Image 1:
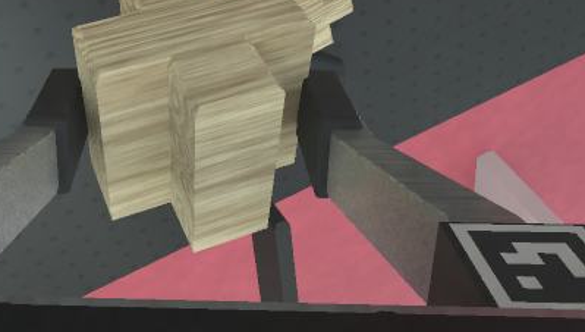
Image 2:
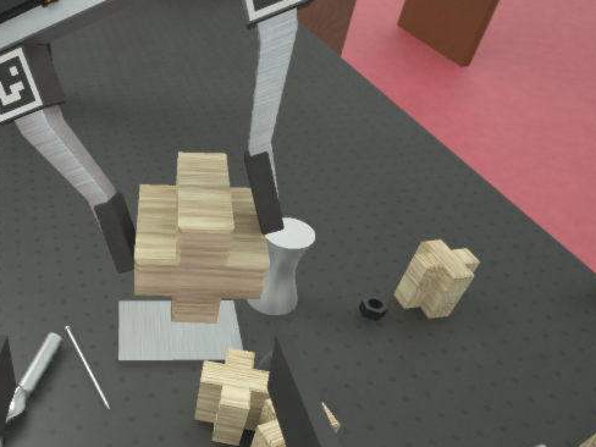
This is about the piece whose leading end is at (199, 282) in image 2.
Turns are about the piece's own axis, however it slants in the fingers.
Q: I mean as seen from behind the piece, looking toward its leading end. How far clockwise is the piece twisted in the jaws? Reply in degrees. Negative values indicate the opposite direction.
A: -22.0
